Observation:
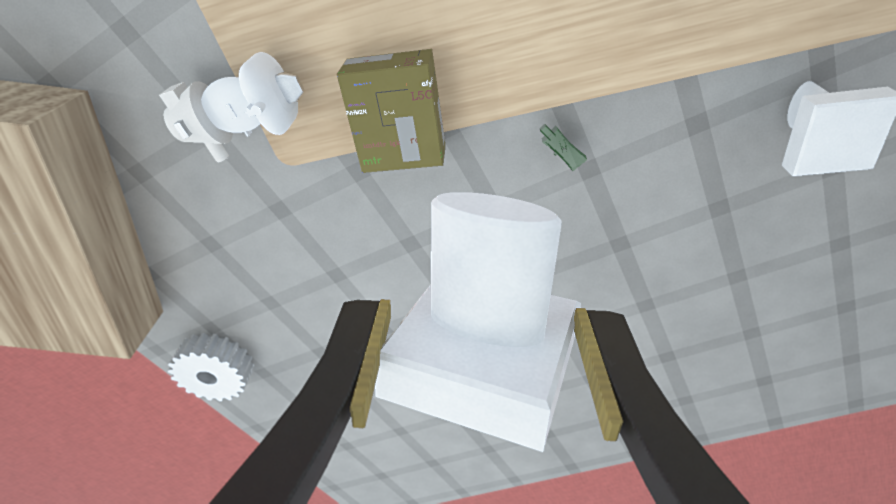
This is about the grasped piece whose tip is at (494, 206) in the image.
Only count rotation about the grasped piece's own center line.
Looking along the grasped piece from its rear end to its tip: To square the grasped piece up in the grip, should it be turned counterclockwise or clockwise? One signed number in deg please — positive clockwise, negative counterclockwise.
19
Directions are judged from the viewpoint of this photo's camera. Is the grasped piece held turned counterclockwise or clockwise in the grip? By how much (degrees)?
clockwise, 19°
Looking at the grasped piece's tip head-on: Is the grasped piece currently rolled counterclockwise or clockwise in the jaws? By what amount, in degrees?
clockwise, 19°
